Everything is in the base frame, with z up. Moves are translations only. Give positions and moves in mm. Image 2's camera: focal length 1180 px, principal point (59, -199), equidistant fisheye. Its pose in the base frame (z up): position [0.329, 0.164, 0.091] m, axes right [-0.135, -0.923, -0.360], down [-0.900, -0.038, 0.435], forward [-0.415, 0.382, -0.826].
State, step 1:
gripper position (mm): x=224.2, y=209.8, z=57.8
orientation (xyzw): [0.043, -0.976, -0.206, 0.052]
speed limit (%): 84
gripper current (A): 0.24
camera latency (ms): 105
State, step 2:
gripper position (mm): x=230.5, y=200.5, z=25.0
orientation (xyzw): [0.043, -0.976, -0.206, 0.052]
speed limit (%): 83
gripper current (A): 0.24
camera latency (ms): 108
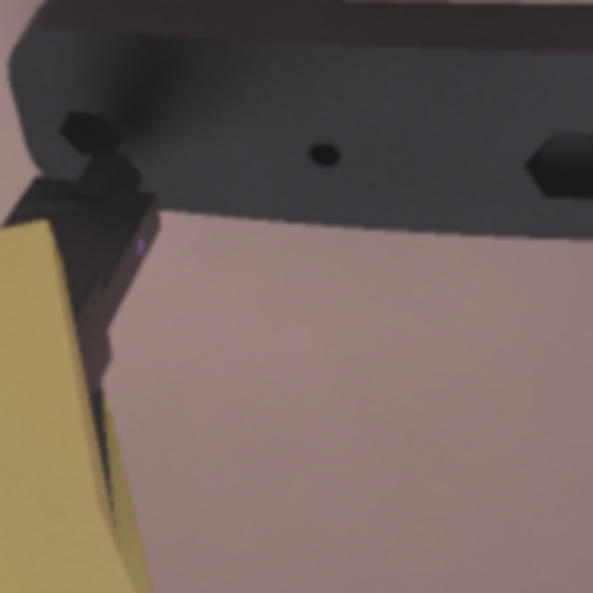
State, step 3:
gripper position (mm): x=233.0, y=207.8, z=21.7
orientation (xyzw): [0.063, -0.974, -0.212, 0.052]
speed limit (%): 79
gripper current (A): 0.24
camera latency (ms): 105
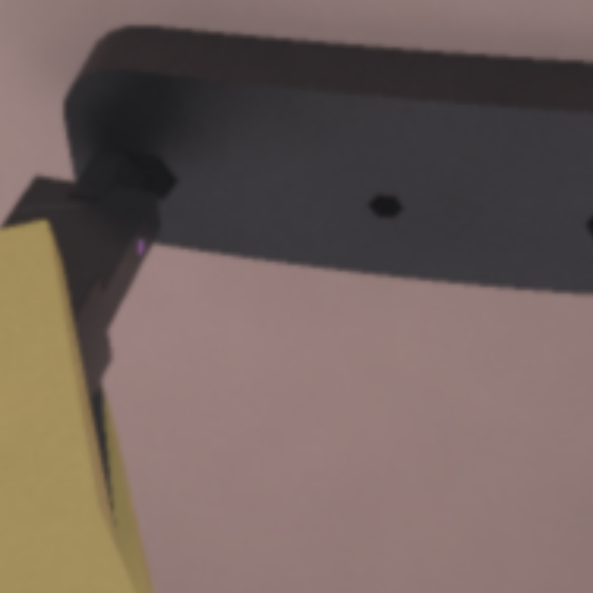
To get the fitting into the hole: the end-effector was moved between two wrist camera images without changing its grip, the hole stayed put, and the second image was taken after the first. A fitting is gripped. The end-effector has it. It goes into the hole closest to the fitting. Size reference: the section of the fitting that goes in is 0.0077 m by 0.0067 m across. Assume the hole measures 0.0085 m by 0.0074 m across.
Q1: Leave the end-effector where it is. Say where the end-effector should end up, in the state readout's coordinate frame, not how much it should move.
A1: x=233.0, y=207.8, z=21.7

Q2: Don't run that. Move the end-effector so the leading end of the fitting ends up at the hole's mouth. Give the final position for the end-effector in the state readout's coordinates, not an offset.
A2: x=232.9, y=204.1, z=21.3

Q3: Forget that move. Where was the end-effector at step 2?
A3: x=230.5, y=200.5, z=25.0

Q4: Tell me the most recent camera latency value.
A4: 105 ms
